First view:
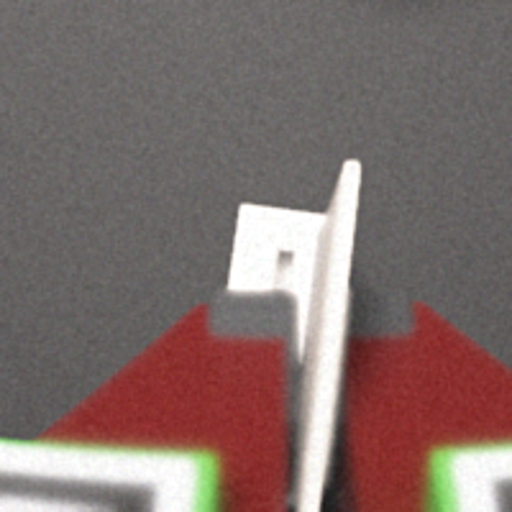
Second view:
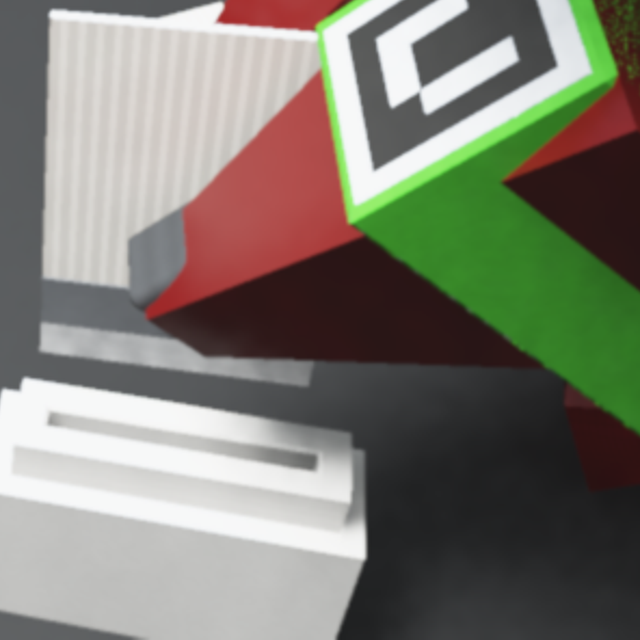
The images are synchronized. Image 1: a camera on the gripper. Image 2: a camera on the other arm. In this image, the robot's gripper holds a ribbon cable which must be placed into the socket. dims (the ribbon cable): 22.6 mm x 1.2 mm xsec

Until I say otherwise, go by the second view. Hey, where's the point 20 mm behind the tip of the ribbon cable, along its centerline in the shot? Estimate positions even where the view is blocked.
[190, 207]
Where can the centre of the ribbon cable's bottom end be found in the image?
[172, 363]
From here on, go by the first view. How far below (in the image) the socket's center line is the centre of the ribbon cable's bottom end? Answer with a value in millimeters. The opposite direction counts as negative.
-1.2
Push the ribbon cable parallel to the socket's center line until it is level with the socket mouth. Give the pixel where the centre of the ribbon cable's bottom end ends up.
[306, 348]
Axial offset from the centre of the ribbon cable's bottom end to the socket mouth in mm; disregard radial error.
6.1 mm
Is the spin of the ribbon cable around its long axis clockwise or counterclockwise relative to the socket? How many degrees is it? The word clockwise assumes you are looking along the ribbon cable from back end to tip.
1° counterclockwise
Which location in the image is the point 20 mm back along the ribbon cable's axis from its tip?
[317, 350]
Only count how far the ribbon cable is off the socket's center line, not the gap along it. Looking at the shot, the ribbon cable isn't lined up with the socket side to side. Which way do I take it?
Left
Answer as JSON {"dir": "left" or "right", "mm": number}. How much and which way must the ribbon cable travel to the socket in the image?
{"dir": "left", "mm": 3.5}
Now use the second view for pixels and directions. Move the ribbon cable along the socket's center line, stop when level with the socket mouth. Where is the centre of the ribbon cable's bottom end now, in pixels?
[164, 404]
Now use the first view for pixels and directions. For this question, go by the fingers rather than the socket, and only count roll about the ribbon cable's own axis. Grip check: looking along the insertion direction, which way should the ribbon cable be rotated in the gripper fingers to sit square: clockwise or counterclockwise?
Counterclockwise
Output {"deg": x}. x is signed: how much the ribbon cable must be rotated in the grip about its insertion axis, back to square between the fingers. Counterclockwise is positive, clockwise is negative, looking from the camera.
{"deg": 7}
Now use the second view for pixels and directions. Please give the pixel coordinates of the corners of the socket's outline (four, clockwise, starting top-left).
[49, 407], [319, 453], [318, 470], [46, 424]
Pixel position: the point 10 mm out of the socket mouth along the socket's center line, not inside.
[194, 369]
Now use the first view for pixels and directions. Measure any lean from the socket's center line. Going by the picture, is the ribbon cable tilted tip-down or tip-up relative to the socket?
tip-down
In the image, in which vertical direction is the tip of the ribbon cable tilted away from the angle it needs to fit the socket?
Down
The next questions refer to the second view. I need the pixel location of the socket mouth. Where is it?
[181, 438]
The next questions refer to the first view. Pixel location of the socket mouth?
[271, 359]
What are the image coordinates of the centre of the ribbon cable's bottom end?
[308, 350]
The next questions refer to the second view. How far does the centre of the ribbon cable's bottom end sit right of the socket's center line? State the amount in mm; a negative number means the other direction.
-1.9
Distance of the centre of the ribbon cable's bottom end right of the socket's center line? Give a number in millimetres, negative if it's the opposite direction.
-1.9
